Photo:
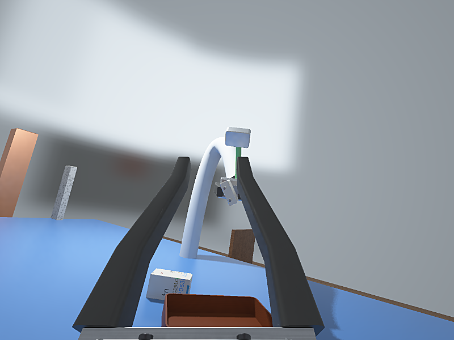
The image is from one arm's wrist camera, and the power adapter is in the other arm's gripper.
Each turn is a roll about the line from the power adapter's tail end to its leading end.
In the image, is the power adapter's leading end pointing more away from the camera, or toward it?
toward
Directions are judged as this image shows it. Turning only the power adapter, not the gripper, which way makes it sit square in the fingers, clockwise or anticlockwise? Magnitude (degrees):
clockwise, 32°
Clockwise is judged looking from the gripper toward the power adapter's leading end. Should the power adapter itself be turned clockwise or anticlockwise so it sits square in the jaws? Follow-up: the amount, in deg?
anticlockwise, 32°
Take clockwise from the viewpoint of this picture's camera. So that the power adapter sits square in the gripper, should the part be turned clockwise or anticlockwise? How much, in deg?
clockwise, 32°
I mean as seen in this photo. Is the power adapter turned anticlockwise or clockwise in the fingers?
anticlockwise
